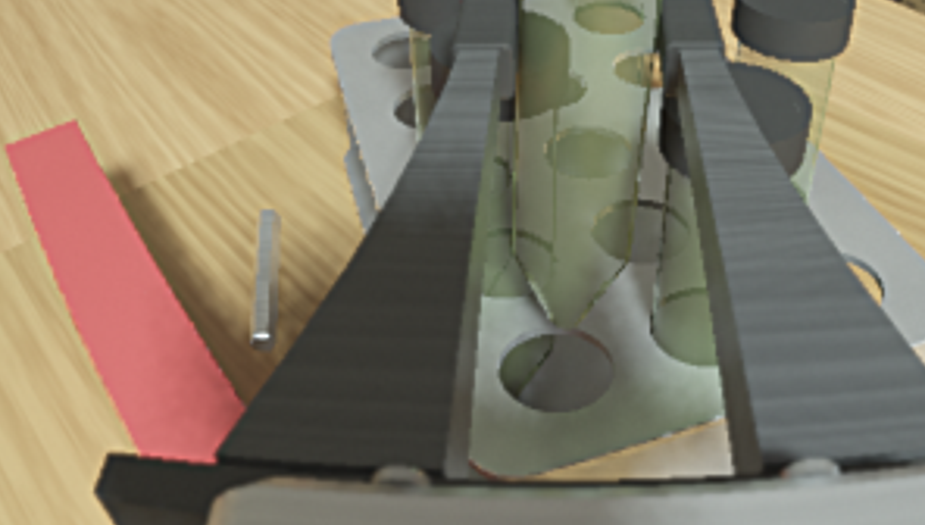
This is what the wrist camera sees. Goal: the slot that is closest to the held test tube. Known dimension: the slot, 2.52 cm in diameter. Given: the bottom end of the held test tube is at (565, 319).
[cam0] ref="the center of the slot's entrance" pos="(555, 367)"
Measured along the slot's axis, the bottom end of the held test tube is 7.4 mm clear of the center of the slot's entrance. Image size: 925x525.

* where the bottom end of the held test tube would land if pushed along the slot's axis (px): (565, 342)

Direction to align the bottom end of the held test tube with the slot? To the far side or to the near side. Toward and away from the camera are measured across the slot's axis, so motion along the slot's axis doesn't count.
near side

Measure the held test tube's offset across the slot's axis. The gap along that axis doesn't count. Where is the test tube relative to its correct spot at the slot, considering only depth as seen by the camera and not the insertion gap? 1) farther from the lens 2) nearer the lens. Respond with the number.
1
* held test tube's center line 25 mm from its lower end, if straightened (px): (567, 234)
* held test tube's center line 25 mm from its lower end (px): (572, 233)
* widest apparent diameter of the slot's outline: 116 px
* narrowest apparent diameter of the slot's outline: 86 px
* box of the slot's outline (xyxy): [497, 326, 614, 412]

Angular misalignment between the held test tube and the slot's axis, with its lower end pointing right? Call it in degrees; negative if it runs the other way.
-2

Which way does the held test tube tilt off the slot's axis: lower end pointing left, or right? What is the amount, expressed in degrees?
2° left
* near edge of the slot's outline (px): (555, 412)

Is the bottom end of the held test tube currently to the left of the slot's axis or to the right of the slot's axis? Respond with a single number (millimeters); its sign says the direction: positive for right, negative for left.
2

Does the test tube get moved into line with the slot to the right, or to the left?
left
